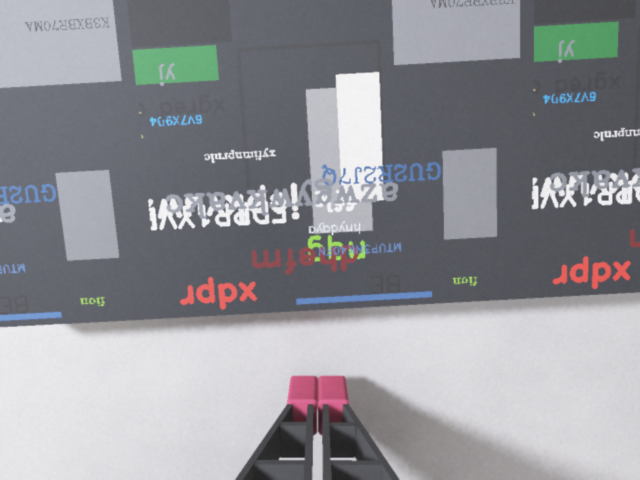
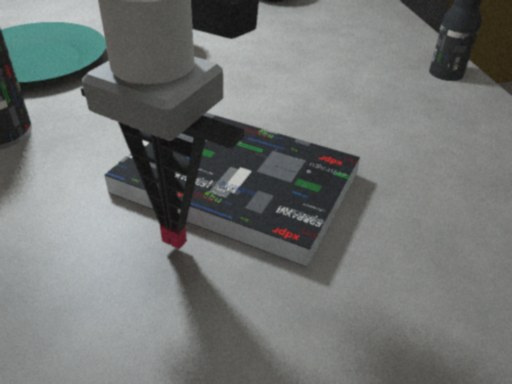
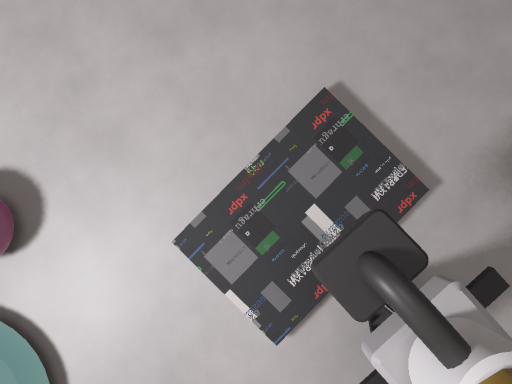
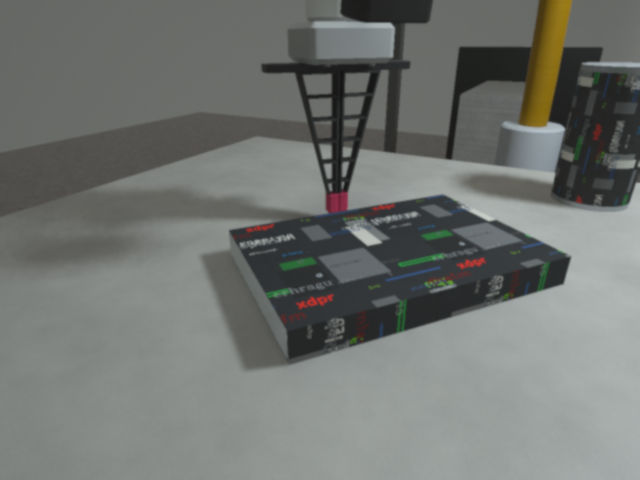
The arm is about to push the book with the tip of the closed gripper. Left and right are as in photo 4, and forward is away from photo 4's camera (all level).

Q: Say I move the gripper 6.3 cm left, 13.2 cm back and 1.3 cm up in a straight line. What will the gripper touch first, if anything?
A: The book
